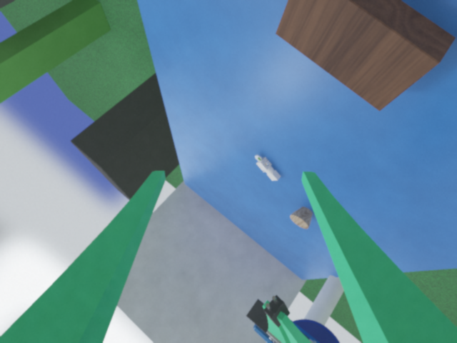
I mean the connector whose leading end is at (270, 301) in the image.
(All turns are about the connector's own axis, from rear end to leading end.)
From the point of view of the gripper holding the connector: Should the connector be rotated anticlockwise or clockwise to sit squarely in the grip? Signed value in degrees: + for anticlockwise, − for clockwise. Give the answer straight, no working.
-7
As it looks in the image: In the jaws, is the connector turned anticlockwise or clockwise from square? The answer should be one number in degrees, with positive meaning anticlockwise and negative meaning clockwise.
-7
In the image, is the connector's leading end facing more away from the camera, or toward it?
toward
